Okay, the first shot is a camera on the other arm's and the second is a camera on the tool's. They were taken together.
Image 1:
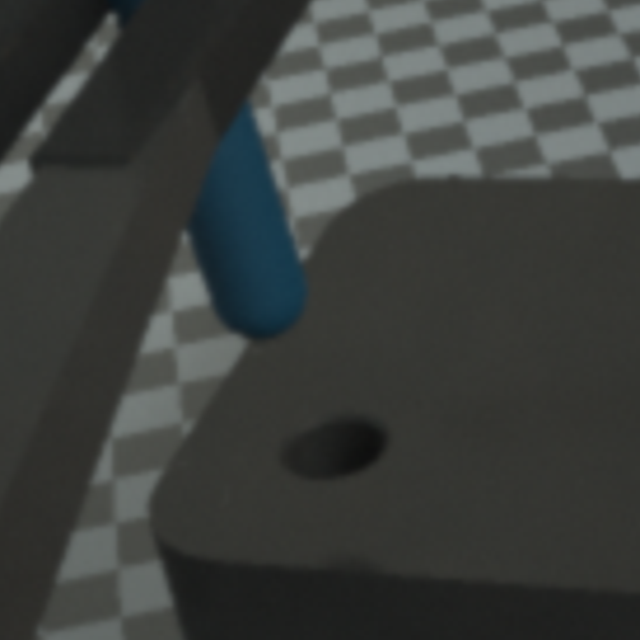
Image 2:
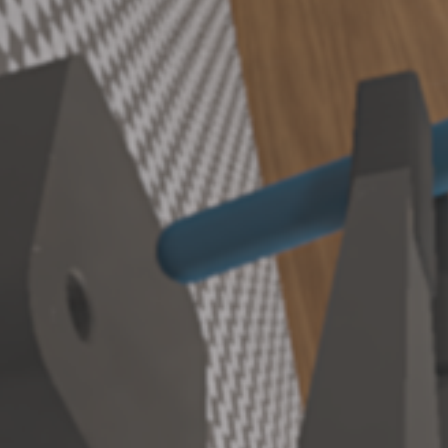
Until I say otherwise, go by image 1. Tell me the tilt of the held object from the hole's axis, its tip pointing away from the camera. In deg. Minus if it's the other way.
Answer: -3
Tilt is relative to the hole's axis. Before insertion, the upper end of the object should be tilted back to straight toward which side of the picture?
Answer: Right
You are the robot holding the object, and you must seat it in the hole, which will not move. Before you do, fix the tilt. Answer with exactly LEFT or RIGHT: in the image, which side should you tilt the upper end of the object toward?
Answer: RIGHT
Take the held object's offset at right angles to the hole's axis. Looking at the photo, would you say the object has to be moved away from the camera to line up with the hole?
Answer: No
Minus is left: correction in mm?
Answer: 3 mm
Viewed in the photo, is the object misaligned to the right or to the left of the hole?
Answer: Left
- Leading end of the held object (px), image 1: (272, 331)
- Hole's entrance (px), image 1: (334, 445)
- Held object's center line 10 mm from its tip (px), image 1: (238, 231)
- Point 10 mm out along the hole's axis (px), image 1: (313, 350)
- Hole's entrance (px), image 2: (81, 306)
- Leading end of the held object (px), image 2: (158, 261)
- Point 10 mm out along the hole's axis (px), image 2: (155, 285)
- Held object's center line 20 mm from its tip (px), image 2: (305, 207)
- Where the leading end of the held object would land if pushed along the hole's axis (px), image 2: (71, 285)
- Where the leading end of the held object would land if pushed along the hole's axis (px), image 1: (298, 442)
